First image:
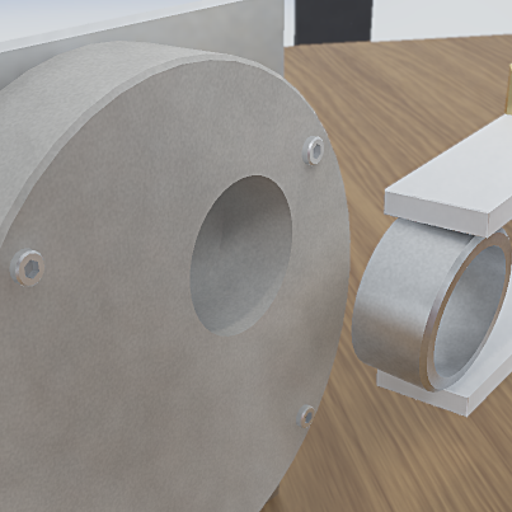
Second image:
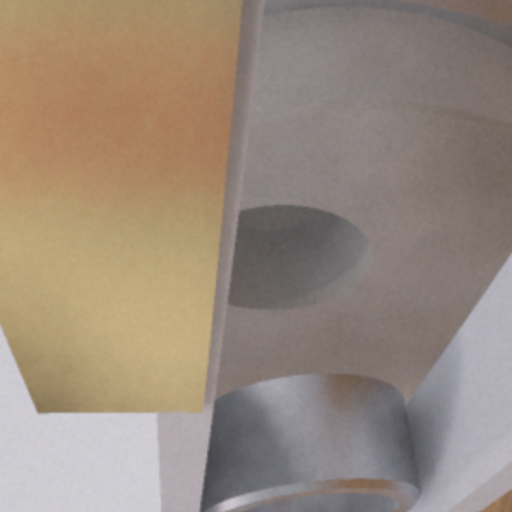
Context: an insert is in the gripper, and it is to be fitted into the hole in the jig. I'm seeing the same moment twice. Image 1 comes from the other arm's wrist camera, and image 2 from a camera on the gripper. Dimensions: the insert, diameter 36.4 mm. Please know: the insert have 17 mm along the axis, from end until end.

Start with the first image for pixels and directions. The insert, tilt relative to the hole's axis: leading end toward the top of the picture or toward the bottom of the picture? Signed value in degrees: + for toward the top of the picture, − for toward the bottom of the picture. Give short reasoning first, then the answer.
Leading end at (399, 286)
10 mm back along its center line: (440, 301)
If it were straight, that would be at (440, 298)
The difference has a component of 3.4 px toward the bottom of the picture
At about 4.85 px/mm, that's 3.4 / 4.85 = 0.7 mm
Its tail end leans asin(0.7 / 10) = 4° that way, so its leading end points toward the top of the picture
=> 4
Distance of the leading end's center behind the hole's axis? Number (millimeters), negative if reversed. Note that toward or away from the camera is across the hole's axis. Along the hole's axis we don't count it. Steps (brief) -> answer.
The first image: leading end at (399, 286), hole at (244, 258)
The second image: leading end at (298, 418), hole at (277, 262)
Let g be the gap along the axis, d the offset away from the first image's camera, and s the offset downward in the first image
s ≈ -3.7 mm
In the first image it looks 33.9 mm out along the axis: 0.81 g + 0.59 d + 0.01 s = 33.9
In the second image it looks 26.3 mm out along the axis: 0.83 g - 0.42 d + 0.36 s = 26.3
Solving: g = 36.8 mm, d = 7.0 mm
=> 7.0
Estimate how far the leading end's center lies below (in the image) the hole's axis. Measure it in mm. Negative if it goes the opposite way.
-3.7
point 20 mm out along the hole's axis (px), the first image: (314, 279)
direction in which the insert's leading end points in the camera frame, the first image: [-0.76, -0.40, 0.50]
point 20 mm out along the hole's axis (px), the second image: (283, 351)
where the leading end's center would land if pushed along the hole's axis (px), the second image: (284, 240)
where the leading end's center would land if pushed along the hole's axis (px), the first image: (265, 247)
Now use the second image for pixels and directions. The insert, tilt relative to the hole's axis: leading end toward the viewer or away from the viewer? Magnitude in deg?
1° toward
